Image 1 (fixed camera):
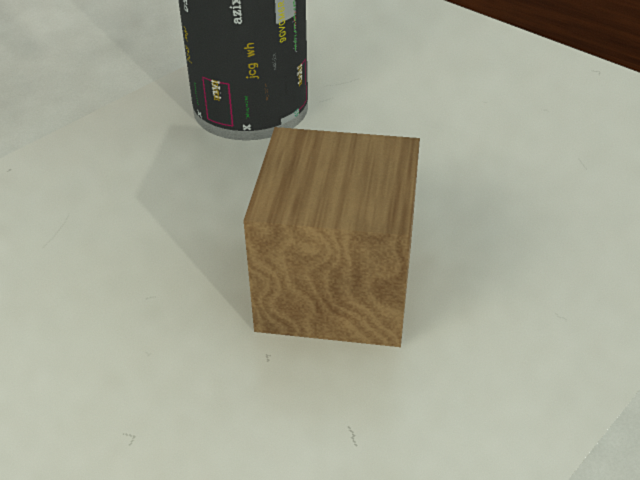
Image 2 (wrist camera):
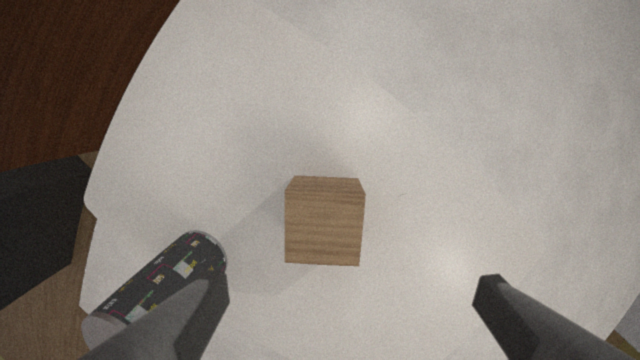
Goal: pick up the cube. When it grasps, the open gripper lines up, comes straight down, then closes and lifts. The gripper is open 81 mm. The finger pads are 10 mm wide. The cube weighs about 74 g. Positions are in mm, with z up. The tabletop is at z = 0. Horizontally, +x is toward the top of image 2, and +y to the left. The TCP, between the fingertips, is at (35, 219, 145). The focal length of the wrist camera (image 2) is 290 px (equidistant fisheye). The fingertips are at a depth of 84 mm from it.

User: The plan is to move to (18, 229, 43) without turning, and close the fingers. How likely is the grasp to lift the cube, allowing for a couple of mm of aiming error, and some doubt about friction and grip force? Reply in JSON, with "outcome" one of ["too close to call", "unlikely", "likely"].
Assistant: {"outcome": "likely"}

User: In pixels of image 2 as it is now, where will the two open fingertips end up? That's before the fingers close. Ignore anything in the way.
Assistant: (266, 226) and (388, 230)

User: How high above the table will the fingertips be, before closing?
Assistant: 43 mm
